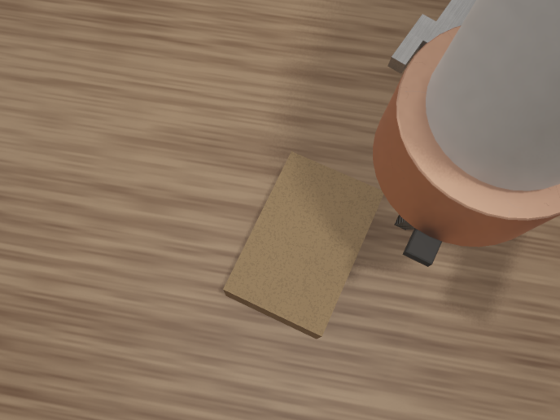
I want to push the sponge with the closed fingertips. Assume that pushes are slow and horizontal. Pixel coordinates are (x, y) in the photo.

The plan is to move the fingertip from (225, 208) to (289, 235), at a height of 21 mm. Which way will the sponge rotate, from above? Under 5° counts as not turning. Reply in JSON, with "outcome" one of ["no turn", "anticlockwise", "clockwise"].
{"outcome": "no turn"}
